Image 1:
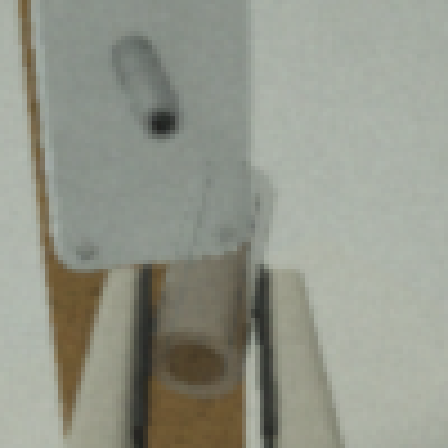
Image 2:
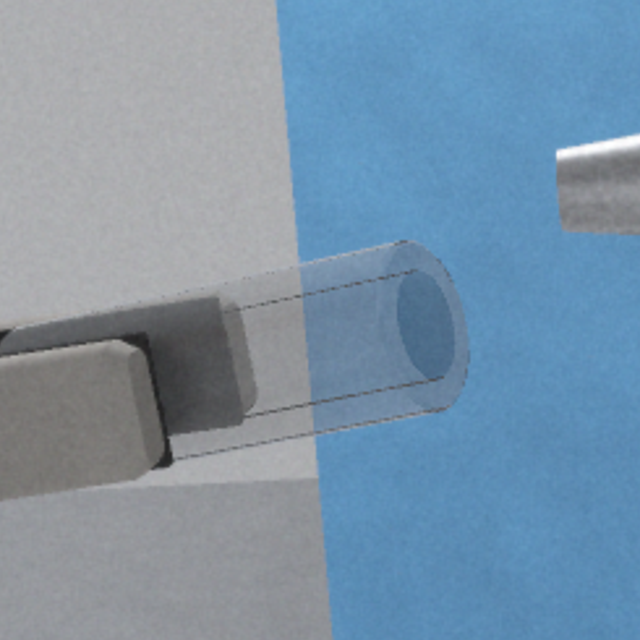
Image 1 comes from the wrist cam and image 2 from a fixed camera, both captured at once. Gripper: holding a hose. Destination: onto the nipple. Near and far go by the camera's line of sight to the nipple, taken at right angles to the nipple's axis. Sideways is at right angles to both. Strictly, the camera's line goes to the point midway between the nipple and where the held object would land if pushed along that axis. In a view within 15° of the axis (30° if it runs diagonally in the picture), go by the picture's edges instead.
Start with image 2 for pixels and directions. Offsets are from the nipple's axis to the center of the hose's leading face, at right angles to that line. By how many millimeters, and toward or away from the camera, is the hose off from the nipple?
7.5 mm toward the camera.
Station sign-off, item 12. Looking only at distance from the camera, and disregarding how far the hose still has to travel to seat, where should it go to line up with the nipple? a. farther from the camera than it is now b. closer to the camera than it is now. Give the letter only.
a
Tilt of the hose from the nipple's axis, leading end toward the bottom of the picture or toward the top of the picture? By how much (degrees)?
8 degrees up
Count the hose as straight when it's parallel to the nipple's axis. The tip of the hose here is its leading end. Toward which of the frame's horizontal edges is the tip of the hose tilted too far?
Toward the top edge
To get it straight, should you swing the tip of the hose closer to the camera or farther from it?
farther
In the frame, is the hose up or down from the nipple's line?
It's down from the line in the frame.
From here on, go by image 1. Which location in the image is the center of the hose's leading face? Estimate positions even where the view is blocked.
(233, 192)
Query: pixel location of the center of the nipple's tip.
(162, 122)
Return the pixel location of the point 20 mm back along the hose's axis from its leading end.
(212, 285)
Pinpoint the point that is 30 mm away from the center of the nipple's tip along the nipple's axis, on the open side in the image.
(204, 218)
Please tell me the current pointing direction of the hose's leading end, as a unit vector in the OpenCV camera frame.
[0.16, -0.72, 0.67]
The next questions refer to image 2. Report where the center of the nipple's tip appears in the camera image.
(560, 190)
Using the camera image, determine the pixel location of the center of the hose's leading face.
(426, 324)
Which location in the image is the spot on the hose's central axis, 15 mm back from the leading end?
(251, 361)
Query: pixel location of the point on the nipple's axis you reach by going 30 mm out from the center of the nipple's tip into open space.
(157, 219)
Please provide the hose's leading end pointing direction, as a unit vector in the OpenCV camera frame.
[0.77, -0.21, -0.60]
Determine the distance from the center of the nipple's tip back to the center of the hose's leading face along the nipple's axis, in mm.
9.6
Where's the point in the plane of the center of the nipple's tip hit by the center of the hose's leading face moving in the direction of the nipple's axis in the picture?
(562, 316)
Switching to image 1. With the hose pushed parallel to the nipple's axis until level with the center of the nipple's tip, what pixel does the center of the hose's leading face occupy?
(218, 163)
